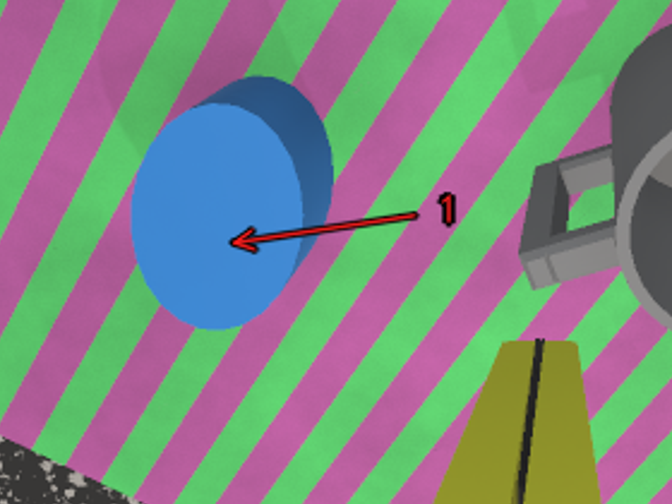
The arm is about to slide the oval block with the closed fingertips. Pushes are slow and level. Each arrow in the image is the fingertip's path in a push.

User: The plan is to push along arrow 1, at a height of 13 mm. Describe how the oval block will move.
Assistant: It slides, and turns clockwise by about 40° (seen from above).
